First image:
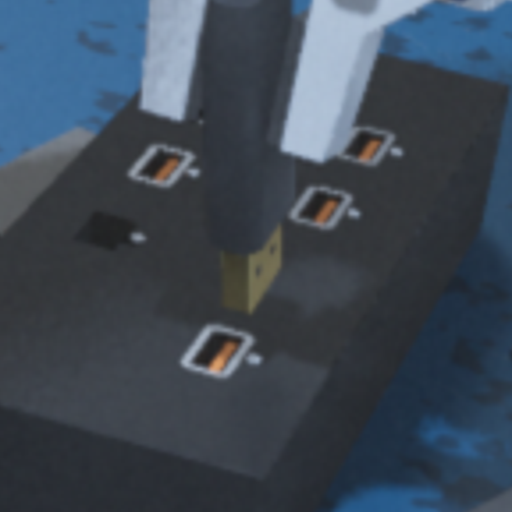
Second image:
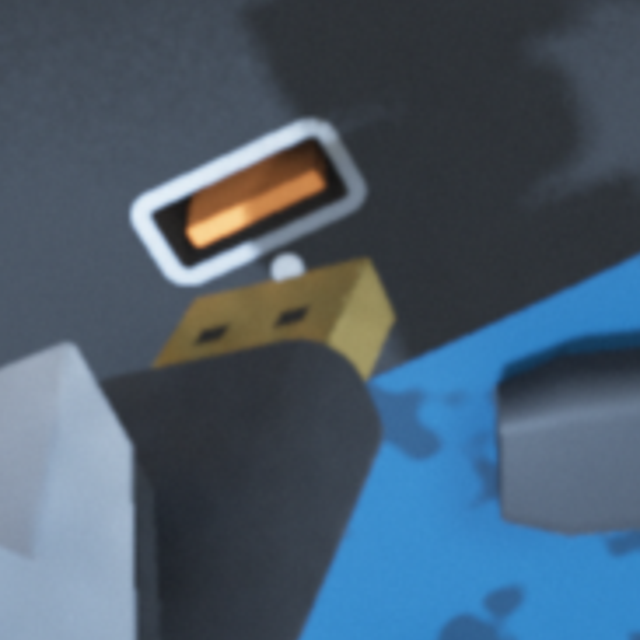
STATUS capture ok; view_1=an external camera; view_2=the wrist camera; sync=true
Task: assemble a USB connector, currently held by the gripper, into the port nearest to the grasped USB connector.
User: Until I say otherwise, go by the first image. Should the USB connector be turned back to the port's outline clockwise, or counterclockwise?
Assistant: counterclockwise

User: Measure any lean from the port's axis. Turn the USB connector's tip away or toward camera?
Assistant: toward

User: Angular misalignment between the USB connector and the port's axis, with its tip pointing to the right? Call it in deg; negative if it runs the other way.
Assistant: 8.4

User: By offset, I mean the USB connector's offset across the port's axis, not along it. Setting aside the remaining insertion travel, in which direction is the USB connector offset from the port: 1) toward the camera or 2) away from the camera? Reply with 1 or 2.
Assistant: 2
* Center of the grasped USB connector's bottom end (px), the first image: (251, 286)
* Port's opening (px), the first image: (217, 351)
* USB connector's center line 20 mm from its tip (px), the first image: (249, 175)
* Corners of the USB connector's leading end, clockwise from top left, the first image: (253, 259), (281, 266), (250, 314), (221, 307)
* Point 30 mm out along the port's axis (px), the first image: (248, 166)
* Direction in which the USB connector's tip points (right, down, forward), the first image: [0.04, 0.77, 0.64]
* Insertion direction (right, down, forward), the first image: [-0.13, 0.87, 0.47]
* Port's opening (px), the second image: (248, 203)
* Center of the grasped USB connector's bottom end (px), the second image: (293, 307)
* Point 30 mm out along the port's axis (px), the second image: (225, 471)
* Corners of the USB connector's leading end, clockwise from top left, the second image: (193, 297), (368, 254), (396, 317), (222, 357)
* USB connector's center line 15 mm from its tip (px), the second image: (215, 449)
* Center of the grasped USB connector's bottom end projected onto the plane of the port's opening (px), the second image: (295, 226)
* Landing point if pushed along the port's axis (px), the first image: (240, 350)
